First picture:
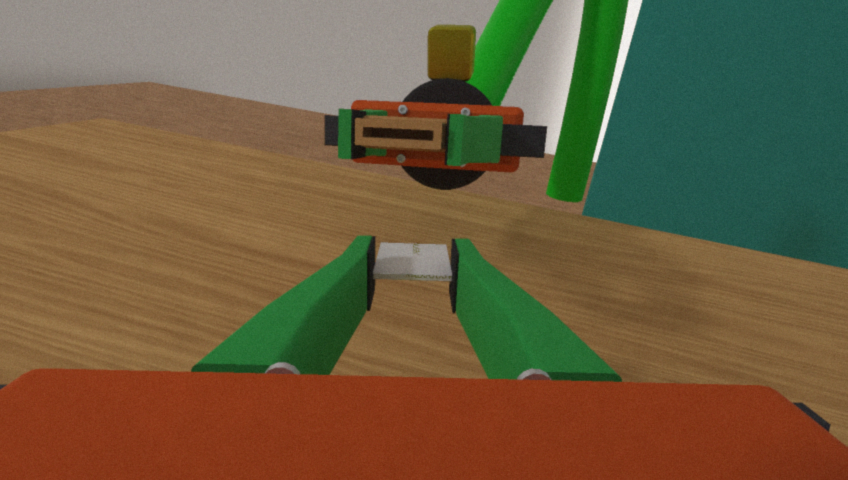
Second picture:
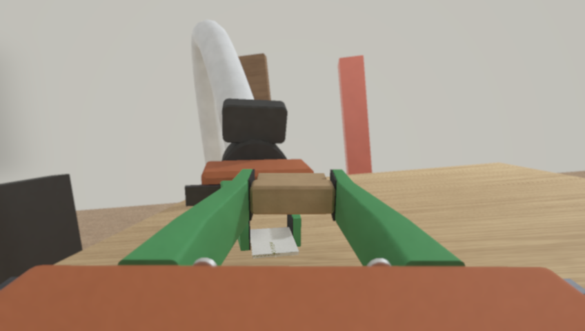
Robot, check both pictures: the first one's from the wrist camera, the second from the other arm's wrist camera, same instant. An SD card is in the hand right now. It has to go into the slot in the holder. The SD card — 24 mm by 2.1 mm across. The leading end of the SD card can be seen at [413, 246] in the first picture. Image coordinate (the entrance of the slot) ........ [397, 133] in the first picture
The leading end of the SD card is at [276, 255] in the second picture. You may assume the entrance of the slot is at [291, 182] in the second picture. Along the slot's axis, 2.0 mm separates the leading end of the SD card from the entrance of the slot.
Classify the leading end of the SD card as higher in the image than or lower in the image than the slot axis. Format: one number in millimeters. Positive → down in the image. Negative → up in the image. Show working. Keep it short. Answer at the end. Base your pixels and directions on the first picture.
Leading end at [413, 246], slot at [397, 133]
Gap along the axis ≈ 2.0 mm
Pushed straight in, it lands at [414, 244]
Its miss has a component of 110.7 px down in the image
Scale that way ≈ 2.74 px/mm
Offset = 110.7 / 2.74 = 40.4 mm
Answer: 40.4
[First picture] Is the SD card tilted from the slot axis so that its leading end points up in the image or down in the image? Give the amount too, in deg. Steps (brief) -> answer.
Leading end at [413, 246]
30 mm back along its center line: [412, 275]
If it were straight, that would be at [397, 269]
The difference has a component of 5.5 px down in the image
At about 3.13 px/mm, that's 5.5 / 3.13 = 1.8 mm
Its back end leans asin(1.8 / 30) = 3° that way, so its leading end points up in the image
Answer: Up, 3 deg
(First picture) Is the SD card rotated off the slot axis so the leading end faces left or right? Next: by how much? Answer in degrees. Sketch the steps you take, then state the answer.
Leading end at [413, 246]
30 mm back along its center line: [412, 275]
If it were straight, that would be at [397, 269]
The difference has a component of 14.7 px right
At about 3.22 px/mm, that's 14.7 / 3.22 = 4.6 mm
Its back end leans asin(4.6 / 30) = 9° that way, so its leading end points left
Answer: Left, 9 deg
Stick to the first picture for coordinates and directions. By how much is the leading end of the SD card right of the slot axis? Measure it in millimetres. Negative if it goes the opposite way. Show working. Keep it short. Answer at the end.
Leading end at [413, 246], slot at [397, 133]
Gap along the axis ≈ 2.0 mm
Pushed straight in, it lands at [414, 244]
Its miss has a component of 15.5 px right
Scale that way ≈ 2.71 px/mm
Offset = 15.5 / 2.71 = 5.7 mm
Answer: 5.7
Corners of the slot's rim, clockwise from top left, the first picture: [362, 126], [433, 130], [433, 141], [362, 137]
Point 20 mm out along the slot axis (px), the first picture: [385, 133]
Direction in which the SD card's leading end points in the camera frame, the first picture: [-0.02, -0.28, 0.96]
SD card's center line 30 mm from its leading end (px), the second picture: [269, 231]
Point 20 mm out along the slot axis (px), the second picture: [290, 170]
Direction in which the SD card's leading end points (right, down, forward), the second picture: [0.18, 0.21, -0.96]
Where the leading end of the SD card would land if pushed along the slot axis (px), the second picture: [275, 257]
